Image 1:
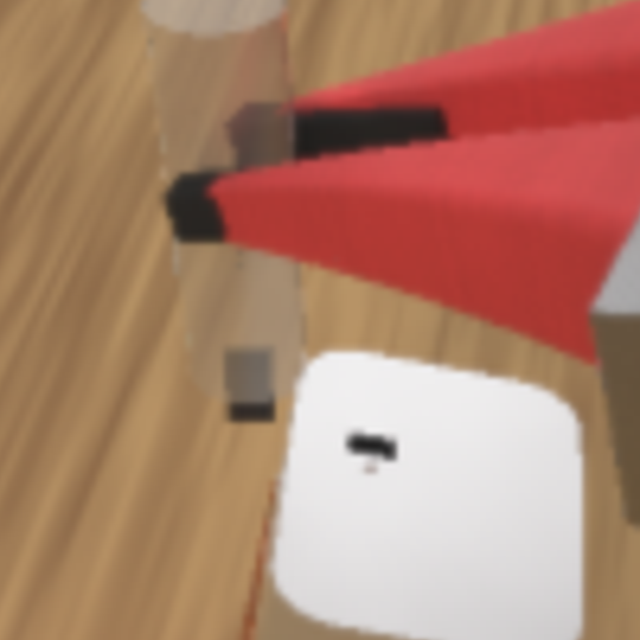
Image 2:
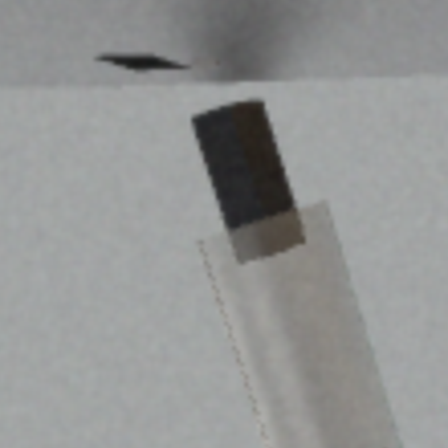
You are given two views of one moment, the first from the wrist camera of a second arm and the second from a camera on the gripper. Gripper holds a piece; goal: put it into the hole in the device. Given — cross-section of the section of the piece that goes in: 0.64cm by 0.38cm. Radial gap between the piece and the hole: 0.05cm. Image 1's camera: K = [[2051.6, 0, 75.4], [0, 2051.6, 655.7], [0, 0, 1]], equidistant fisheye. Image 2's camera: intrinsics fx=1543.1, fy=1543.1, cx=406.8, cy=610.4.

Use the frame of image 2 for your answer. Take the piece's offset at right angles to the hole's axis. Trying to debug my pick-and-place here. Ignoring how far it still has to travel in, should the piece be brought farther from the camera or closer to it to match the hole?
Closer
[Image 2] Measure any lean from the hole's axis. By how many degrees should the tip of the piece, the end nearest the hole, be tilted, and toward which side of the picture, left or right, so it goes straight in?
18° to the right
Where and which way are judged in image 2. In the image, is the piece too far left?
No
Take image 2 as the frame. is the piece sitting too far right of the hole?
yes
